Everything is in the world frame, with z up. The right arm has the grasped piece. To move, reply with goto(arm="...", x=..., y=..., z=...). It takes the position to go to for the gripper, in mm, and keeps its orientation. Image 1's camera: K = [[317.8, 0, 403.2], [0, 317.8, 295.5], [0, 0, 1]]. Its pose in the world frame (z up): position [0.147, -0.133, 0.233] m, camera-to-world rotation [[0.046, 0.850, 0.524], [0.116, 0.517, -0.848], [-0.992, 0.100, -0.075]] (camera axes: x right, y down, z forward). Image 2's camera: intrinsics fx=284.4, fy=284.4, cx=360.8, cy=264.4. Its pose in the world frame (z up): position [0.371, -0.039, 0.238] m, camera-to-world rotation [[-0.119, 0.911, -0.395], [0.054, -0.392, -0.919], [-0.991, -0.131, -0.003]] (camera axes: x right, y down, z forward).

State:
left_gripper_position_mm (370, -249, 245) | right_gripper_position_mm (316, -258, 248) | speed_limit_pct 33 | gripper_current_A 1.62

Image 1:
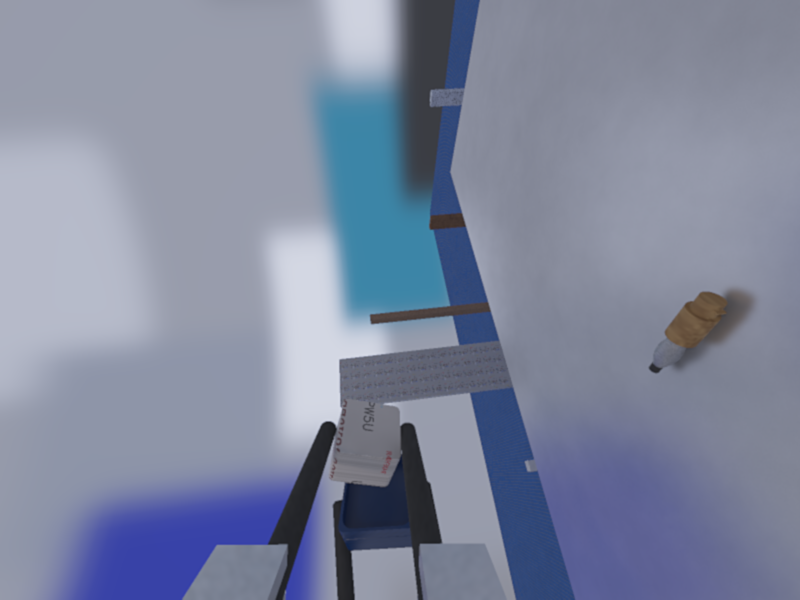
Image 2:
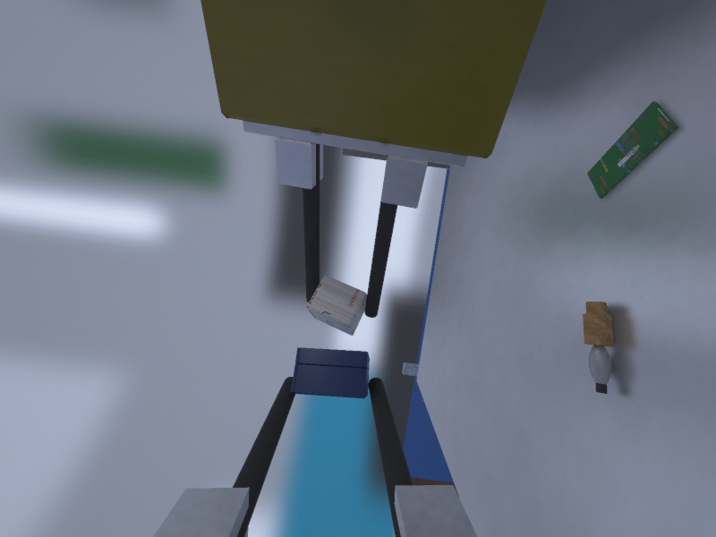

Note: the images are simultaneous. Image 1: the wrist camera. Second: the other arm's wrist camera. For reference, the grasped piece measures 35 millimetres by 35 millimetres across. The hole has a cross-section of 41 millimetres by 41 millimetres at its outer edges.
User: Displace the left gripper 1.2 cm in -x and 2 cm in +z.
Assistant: goto(arm="left", x=358, y=-249, z=265)
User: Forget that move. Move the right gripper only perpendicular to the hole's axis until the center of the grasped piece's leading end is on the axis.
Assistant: goto(arm="right", x=316, y=-248, z=241)
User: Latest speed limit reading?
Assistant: 33%
